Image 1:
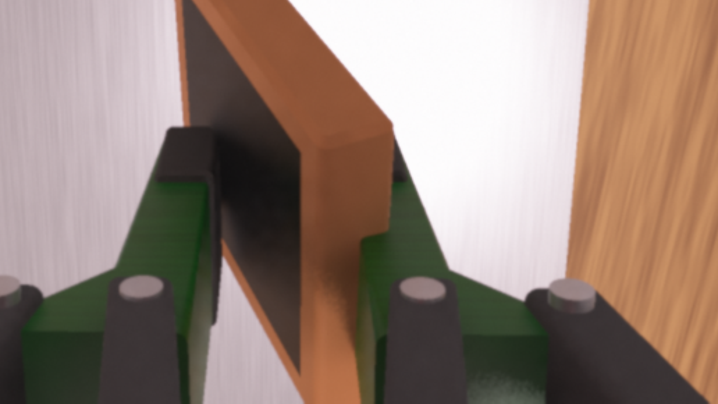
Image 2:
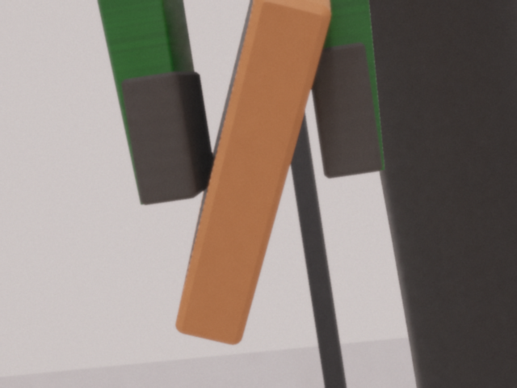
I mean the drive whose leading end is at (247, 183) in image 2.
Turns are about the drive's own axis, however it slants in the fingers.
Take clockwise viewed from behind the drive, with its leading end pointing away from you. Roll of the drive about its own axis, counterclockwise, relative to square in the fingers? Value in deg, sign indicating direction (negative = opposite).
23.6

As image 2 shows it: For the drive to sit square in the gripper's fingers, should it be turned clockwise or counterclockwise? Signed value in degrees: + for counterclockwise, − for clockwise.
23.6

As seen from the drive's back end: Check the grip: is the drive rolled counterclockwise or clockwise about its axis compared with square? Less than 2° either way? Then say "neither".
counterclockwise
